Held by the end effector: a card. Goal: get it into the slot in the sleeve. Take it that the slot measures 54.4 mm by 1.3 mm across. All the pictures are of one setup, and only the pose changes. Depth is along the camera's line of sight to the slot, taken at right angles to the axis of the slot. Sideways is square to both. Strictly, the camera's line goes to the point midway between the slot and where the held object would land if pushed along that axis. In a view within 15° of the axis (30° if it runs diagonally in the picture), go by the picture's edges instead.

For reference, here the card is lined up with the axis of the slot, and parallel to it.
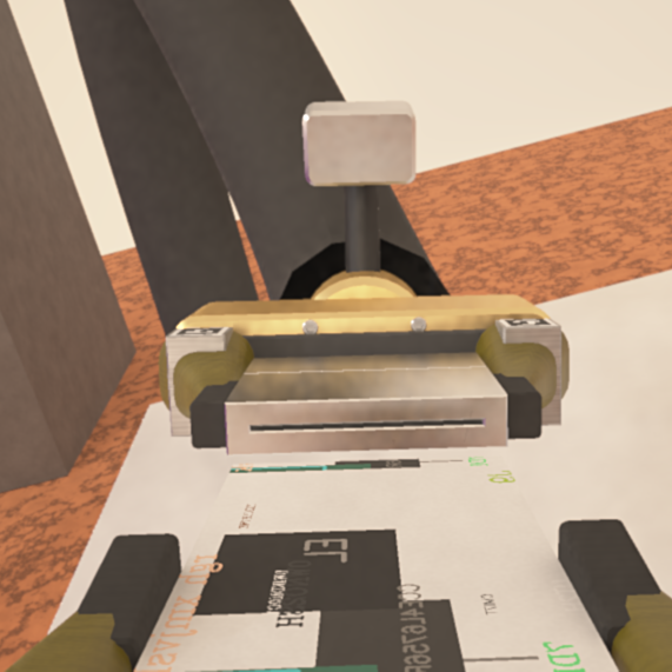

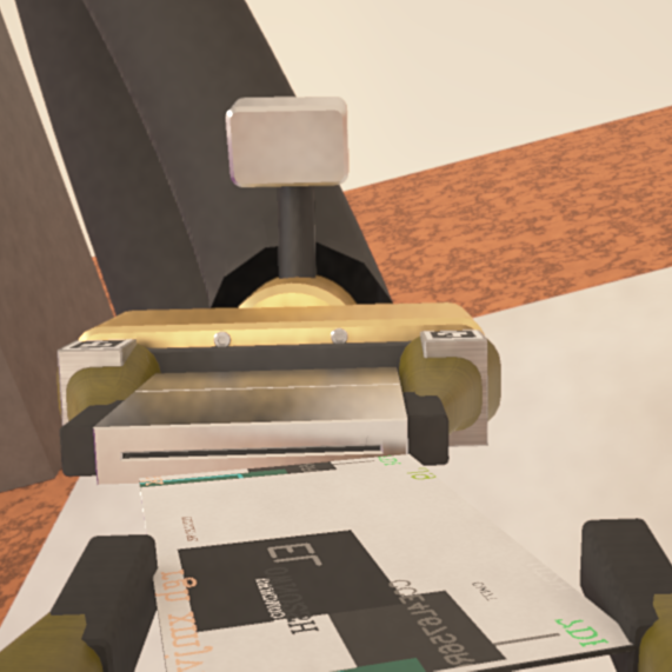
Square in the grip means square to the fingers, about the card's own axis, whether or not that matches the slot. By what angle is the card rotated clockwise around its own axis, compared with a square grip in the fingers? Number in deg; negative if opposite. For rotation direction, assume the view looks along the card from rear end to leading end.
1
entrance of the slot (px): (251, 452)
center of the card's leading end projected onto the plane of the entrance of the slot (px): (284, 451)

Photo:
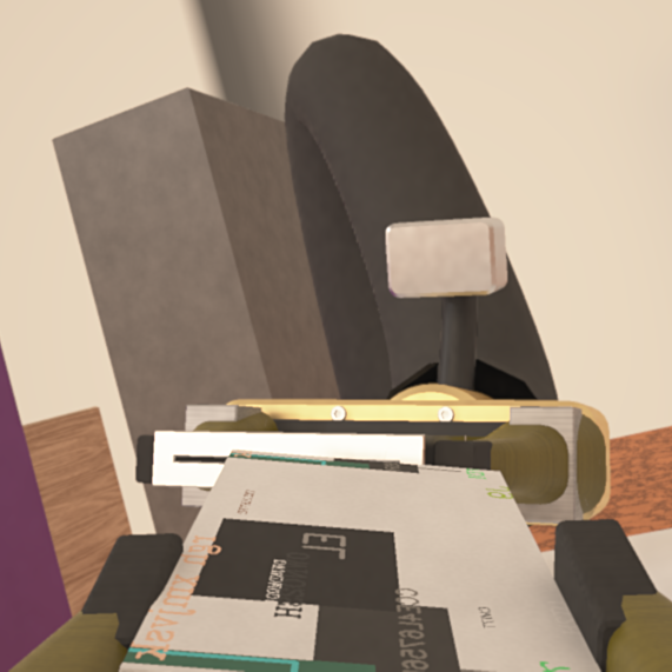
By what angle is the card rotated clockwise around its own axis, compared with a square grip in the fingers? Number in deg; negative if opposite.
7
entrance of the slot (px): (281, 461)
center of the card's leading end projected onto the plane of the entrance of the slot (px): (385, 461)

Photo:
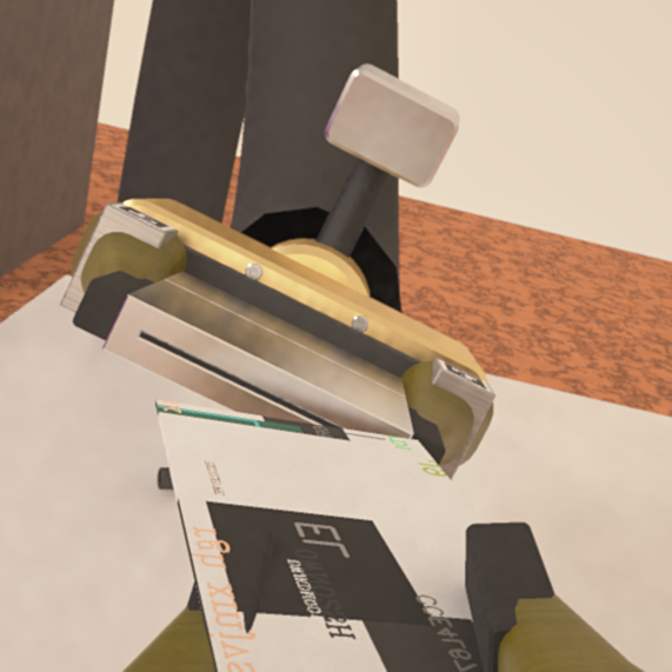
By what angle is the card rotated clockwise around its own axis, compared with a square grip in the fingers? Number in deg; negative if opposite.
18
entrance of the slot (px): (259, 392)
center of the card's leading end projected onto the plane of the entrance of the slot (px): (297, 409)

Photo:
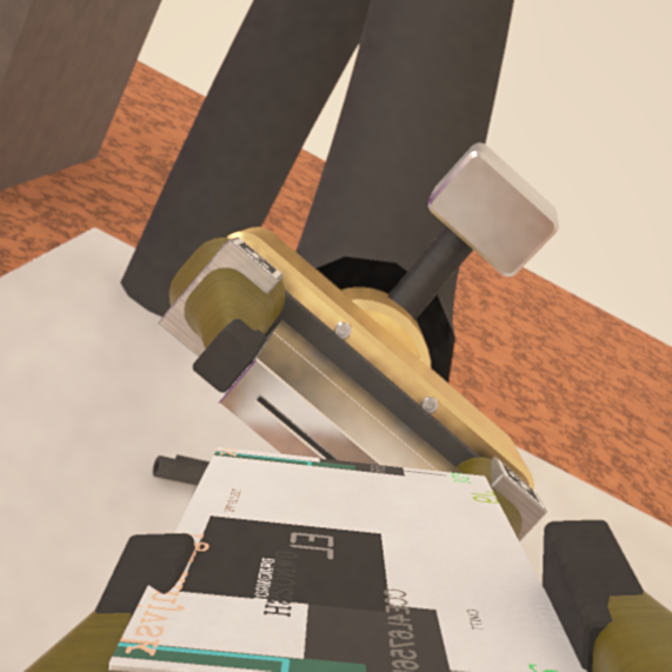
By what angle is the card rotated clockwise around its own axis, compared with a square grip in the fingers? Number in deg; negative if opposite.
9
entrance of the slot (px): (355, 480)
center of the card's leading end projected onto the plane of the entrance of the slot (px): (353, 449)

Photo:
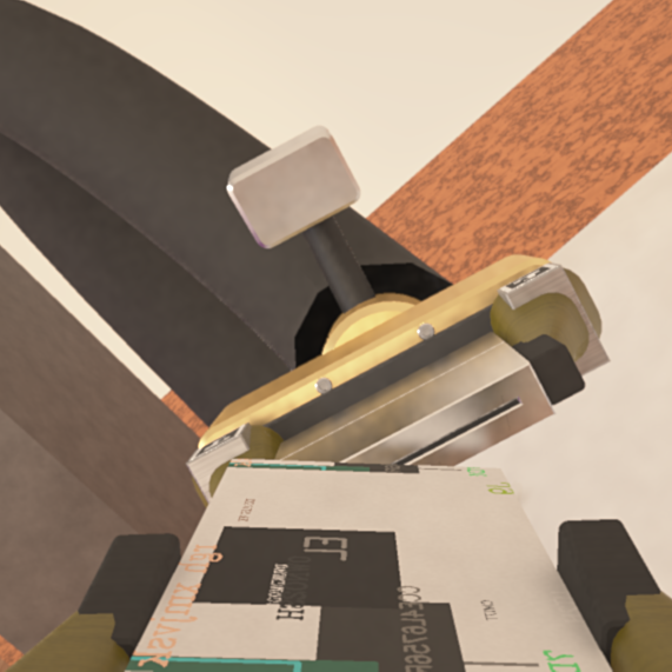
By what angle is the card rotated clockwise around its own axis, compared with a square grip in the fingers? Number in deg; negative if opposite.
4
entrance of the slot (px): (405, 461)
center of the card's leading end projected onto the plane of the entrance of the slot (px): (367, 453)

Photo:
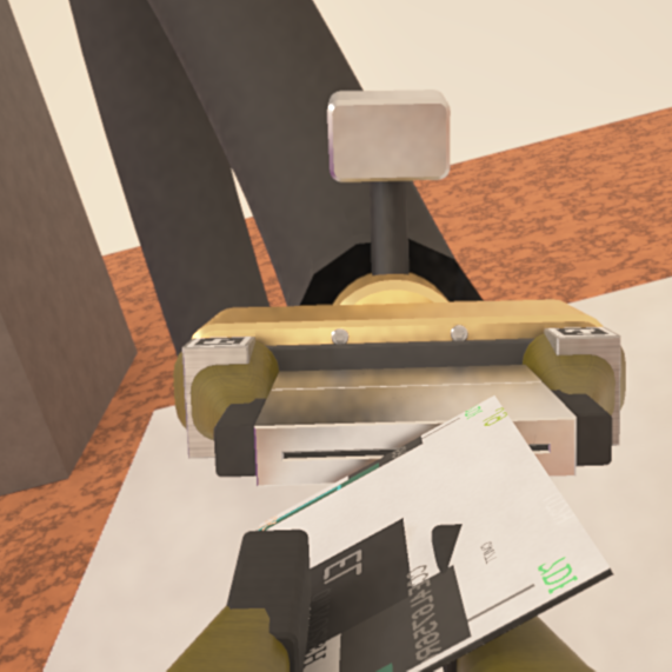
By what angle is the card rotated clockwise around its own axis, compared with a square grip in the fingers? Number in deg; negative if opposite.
-28
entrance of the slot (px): (416, 452)
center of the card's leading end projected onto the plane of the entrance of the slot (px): (377, 457)

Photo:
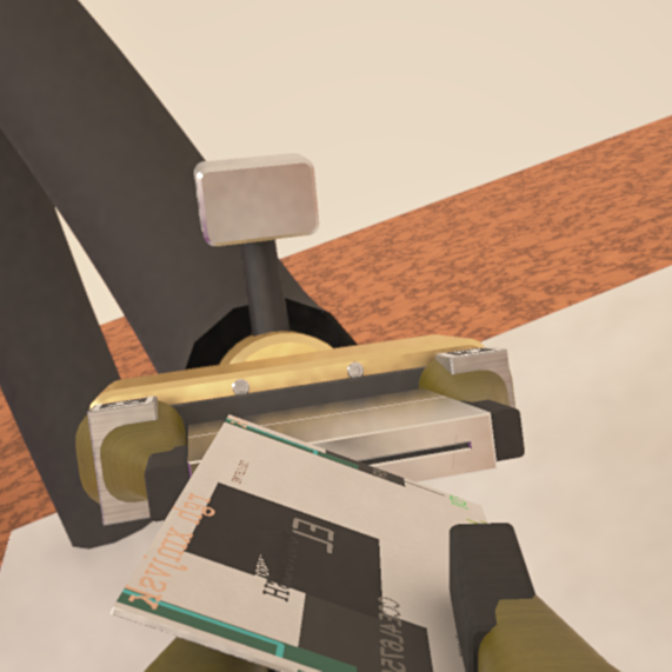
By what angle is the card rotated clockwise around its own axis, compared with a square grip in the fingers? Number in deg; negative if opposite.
22
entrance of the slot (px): (348, 466)
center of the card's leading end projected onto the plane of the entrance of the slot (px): (346, 453)
